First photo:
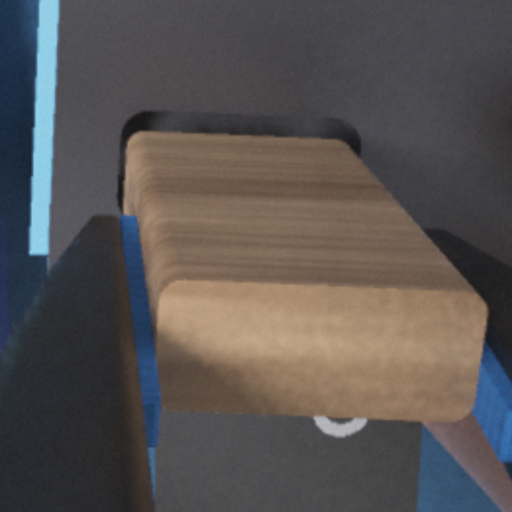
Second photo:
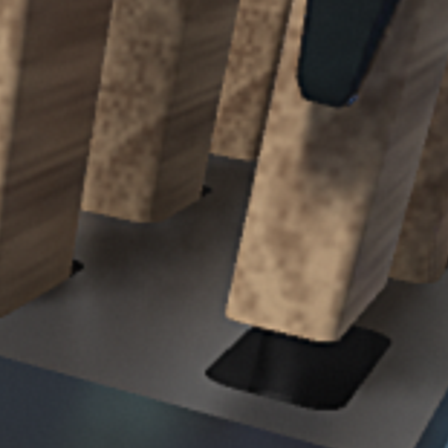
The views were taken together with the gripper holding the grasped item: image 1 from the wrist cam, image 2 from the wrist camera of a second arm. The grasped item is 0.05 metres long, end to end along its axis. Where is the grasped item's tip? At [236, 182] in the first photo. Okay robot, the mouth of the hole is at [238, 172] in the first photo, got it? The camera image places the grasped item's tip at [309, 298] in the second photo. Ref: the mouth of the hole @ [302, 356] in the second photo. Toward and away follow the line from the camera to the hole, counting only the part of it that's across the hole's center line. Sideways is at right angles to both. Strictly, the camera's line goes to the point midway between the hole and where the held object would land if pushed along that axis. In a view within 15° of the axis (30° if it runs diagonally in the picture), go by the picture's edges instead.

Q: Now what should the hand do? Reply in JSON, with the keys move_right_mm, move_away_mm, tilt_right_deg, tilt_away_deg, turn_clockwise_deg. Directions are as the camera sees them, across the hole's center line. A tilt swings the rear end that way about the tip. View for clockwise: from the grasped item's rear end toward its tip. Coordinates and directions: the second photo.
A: {"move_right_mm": 0.8, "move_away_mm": 1.0, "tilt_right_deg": 0, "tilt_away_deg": 0, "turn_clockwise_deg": 0}
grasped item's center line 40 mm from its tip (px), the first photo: [297, 307]
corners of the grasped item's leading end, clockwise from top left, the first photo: [128, 130], [352, 140], [342, 232], [122, 223]
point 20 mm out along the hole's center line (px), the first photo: [263, 222]
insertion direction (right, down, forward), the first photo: [0.01, -0.28, 0.96]
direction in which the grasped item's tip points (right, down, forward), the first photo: [0.01, -0.28, 0.96]
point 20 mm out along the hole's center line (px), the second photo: [350, 167]
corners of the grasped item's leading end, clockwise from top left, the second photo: [220, 317], [288, 258], [389, 280], [333, 345]
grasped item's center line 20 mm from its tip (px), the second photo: [358, 99]
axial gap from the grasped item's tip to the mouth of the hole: 7 mm
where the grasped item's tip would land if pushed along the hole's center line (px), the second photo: [294, 357]
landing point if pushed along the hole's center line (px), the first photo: [229, 167]
